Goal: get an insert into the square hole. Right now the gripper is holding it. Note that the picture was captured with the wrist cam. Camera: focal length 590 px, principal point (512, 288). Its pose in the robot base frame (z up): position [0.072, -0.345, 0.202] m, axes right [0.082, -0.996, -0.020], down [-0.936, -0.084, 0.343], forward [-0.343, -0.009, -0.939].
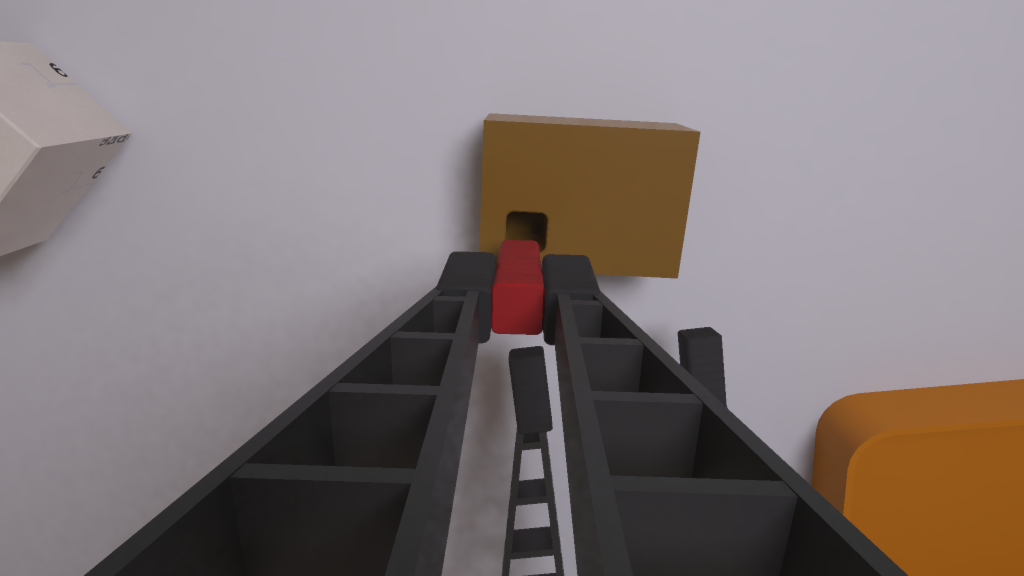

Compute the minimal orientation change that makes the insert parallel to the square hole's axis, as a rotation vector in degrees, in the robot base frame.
[0, -5, 0]

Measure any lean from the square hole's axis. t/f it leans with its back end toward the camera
true

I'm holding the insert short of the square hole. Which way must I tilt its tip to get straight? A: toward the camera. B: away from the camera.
A

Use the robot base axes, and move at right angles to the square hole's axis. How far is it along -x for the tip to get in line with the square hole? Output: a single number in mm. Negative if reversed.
-4.9

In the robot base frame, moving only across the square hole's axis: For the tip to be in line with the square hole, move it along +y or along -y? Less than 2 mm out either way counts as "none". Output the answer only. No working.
none

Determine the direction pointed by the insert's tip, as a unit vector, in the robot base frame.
[-0.09, -0.01, -1.00]

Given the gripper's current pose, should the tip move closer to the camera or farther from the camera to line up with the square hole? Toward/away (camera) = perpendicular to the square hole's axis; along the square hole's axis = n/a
Closer

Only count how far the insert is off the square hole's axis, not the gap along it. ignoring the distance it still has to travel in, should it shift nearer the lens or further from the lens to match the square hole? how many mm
nearer the lens, 4.8 mm

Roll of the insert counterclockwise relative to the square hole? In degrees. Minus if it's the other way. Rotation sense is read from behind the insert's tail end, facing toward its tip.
1
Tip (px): (519, 258)
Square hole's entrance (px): (526, 232)
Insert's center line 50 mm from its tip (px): (517, 309)
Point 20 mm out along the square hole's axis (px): (526, 251)
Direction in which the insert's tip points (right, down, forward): [0.02, -0.26, 0.97]

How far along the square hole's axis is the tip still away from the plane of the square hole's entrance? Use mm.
Hard to tell when looking along the axis: probably 6 to 25 mm. A look from the side would help.
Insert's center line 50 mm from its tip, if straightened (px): (517, 330)
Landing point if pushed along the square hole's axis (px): (519, 247)
